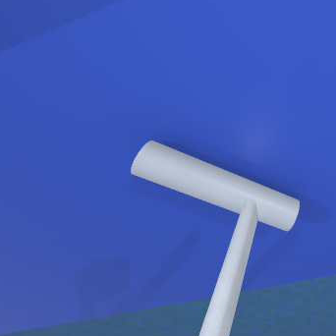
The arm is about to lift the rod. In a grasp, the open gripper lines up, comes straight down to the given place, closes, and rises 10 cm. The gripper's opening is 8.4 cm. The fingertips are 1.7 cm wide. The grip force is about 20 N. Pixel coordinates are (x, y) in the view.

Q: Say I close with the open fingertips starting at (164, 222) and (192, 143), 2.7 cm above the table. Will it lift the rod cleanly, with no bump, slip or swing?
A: No.
